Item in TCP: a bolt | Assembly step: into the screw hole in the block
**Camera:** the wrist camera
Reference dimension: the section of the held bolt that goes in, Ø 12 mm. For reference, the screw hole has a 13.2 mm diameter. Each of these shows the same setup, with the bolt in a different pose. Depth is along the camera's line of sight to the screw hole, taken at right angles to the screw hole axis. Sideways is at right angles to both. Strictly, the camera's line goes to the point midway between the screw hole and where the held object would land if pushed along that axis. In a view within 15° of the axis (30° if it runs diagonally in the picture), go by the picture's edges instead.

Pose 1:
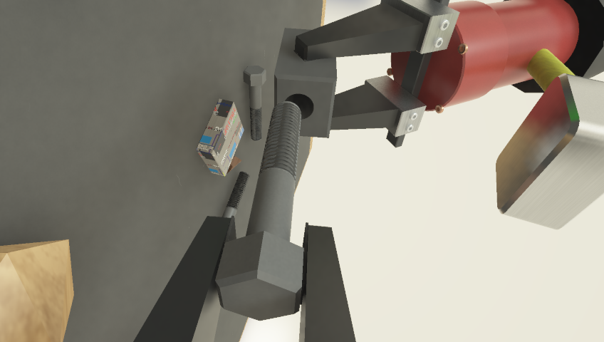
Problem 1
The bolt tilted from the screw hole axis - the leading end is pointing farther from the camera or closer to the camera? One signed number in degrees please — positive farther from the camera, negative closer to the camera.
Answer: 3

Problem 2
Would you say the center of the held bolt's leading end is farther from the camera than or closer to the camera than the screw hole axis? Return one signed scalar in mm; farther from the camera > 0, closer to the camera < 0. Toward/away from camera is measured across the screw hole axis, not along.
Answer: -4.0
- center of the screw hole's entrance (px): [298, 107]
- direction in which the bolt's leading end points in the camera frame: [0.05, -0.65, 0.76]

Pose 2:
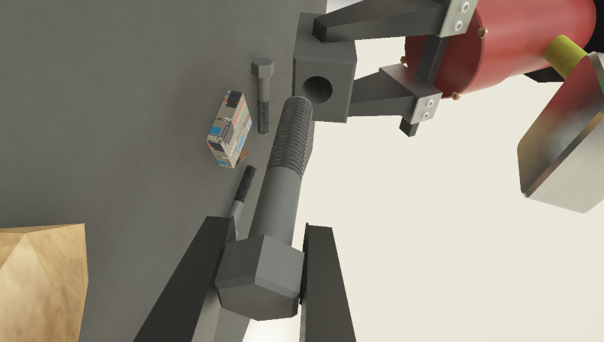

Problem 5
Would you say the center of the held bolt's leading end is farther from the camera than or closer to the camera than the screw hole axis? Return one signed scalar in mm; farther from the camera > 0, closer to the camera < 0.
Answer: -0.3
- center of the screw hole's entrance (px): [317, 90]
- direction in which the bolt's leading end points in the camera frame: [0.11, -0.69, 0.72]

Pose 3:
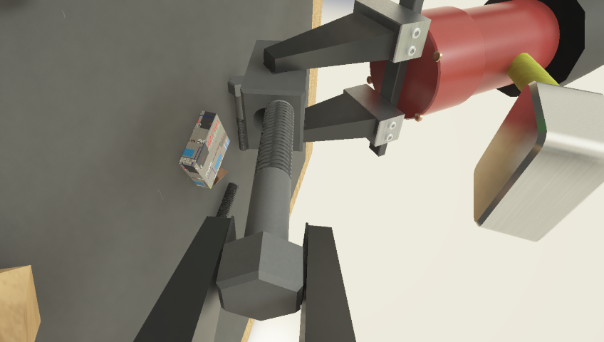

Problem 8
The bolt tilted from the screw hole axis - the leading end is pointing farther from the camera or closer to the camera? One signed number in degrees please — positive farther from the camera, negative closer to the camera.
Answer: 2

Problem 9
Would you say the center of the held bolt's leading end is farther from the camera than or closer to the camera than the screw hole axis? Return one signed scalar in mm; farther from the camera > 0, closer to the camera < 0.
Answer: -8.2
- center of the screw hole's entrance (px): [268, 121]
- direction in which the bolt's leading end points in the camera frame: [0.01, -0.66, 0.75]

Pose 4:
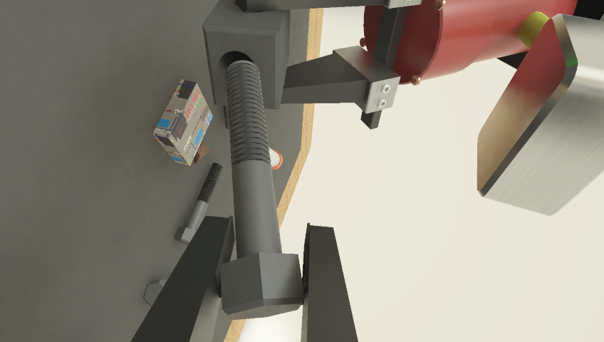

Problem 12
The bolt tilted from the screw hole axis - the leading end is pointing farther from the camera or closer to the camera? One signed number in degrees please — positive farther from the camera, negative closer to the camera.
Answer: -10
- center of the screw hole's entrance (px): [237, 68]
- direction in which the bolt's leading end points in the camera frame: [-0.15, -0.86, 0.49]

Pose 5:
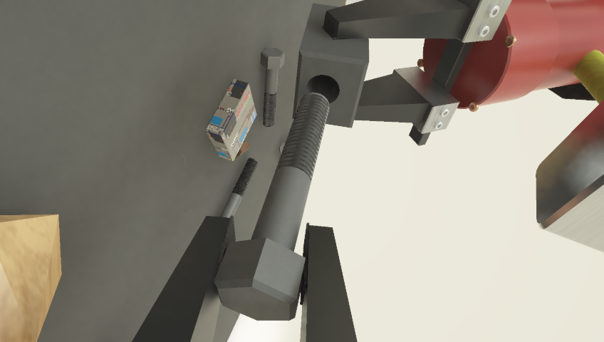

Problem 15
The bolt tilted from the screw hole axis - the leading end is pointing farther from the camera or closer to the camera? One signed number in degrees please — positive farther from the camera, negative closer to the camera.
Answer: -2

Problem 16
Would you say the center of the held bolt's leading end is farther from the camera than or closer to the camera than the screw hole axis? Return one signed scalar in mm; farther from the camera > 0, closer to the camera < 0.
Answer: 3.8
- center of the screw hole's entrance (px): [322, 90]
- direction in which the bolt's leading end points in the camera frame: [0.20, -0.70, 0.68]

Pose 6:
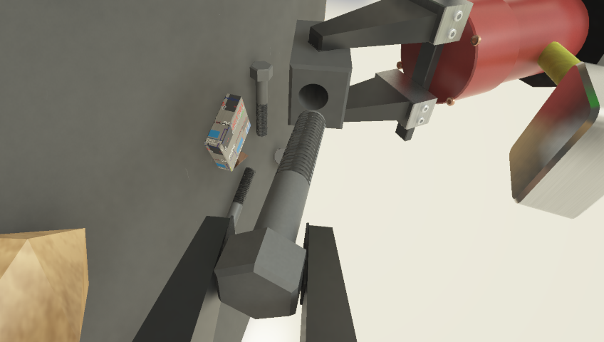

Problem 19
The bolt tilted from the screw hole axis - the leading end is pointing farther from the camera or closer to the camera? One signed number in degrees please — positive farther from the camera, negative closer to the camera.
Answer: 6

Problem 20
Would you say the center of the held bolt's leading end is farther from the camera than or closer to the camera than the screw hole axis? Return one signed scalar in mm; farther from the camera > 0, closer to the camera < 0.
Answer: 1.9
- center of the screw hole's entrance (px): [313, 97]
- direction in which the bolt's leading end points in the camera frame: [0.18, -0.60, 0.78]

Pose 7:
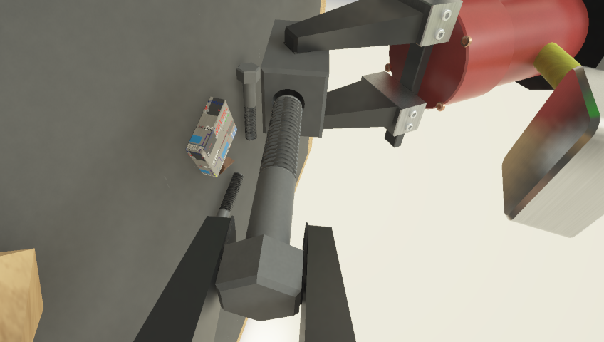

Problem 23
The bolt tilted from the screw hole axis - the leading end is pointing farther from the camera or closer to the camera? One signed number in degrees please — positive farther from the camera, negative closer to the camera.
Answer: 0

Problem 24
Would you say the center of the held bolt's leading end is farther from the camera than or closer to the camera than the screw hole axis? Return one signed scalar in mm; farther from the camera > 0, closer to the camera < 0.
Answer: 0.0
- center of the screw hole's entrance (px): [288, 103]
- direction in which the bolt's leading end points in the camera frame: [0.05, -0.69, 0.72]

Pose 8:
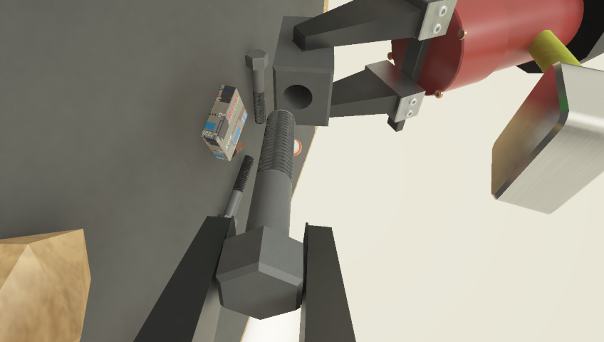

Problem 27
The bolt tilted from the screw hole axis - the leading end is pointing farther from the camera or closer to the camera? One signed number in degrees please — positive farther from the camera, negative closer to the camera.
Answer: 11
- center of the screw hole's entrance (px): [297, 97]
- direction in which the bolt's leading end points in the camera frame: [0.01, -0.60, 0.80]
